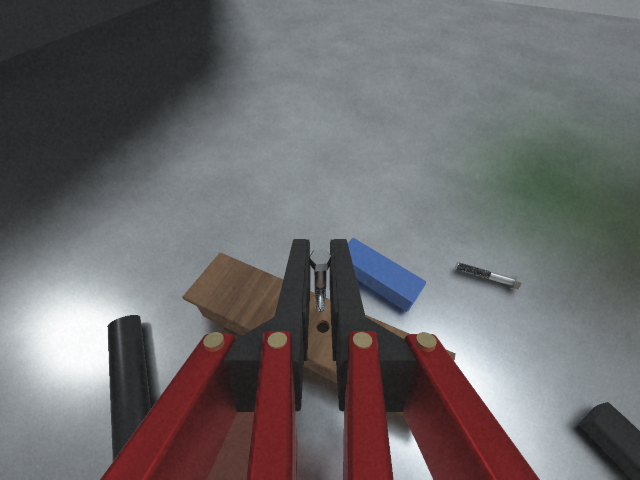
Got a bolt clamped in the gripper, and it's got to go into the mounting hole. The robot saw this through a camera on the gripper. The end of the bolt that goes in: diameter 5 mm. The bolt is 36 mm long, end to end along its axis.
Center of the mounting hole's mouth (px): (322, 326)
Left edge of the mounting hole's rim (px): (316, 325)
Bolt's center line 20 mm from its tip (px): (320, 281)
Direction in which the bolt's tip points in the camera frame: [0.00, 0.68, 0.73]
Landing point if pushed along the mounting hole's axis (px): (319, 312)
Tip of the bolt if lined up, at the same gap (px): (323, 321)
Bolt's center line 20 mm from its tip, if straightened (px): (321, 284)
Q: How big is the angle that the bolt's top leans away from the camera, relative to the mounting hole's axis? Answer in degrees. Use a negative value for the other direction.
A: 4.3
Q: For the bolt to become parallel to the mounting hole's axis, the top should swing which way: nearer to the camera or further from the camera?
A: Nearer
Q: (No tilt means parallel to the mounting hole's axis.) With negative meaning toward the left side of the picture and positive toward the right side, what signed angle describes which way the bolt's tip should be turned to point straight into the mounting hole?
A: -2.2°
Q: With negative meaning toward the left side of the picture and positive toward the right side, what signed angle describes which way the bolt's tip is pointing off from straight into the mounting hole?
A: +2.2°
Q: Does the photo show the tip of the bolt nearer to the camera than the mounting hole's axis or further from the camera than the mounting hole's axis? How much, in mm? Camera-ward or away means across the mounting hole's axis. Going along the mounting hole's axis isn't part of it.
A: 7 mm further
